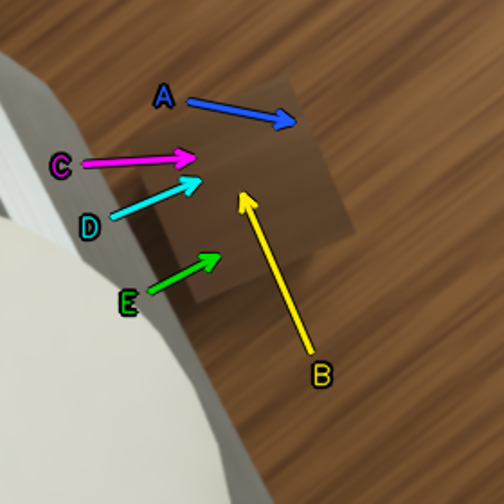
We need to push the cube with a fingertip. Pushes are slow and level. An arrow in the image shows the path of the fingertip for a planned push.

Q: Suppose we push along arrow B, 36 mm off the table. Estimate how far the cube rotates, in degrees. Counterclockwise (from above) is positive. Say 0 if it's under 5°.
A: 0
